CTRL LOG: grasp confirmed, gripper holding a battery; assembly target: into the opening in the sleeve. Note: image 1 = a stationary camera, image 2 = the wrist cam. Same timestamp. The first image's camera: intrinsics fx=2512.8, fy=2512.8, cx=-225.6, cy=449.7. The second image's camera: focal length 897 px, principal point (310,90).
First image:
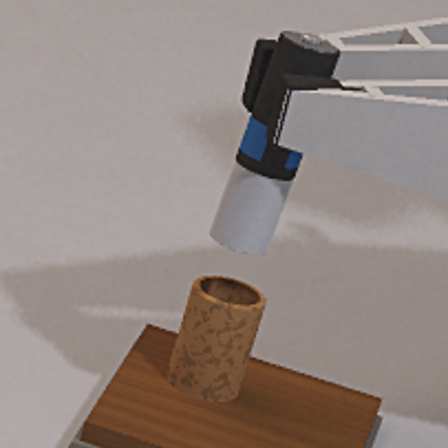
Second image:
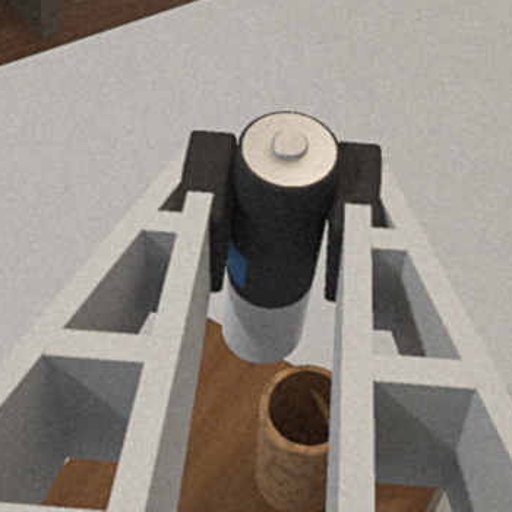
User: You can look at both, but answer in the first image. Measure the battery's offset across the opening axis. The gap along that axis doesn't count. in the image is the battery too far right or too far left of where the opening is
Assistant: too far left

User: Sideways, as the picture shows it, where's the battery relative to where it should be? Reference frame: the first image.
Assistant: Too far left

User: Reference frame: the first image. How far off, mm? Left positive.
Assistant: 1.5 mm

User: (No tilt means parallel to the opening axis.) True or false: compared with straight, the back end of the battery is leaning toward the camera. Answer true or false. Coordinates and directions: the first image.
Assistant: false

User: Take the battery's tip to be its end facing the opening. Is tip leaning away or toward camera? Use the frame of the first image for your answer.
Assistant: toward

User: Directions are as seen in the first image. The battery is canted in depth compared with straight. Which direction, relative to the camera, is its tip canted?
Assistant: Toward the camera

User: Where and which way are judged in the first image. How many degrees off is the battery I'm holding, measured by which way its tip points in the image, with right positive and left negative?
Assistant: -3°

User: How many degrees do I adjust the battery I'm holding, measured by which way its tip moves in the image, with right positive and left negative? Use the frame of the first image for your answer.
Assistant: 3°

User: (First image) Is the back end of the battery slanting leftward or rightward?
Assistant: It slants rightward.

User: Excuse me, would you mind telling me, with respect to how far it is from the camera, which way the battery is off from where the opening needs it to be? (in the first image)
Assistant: Too near the camera
